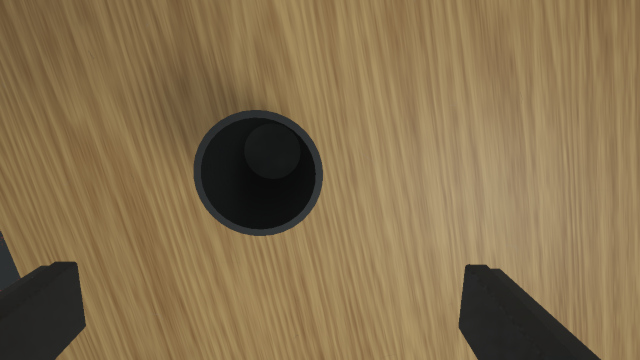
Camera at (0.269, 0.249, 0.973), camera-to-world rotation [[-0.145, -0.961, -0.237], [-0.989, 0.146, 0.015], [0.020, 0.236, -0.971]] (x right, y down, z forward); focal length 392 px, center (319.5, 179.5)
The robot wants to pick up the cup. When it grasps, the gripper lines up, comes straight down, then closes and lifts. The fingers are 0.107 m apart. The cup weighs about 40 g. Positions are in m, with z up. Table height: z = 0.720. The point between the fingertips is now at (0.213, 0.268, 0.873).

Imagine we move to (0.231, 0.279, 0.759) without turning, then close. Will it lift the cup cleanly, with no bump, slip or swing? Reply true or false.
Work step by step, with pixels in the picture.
Open fingertips: (170, 160) and (363, 163)
Their height above the table: 0.039 m
Way in: clear.
The fingers overlap it by 0.033 m from their tips.
Width at the pads: 0.060 m
Once gripped, the pads press on it head-on.
Weight: about 40 g
Center of mass: (267, 160), 0.001 m horizontally from the middle of where it's gripped
The pads can hold that.
Answer: true

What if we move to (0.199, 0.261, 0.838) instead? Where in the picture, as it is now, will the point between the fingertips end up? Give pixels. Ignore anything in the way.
(307, 278)
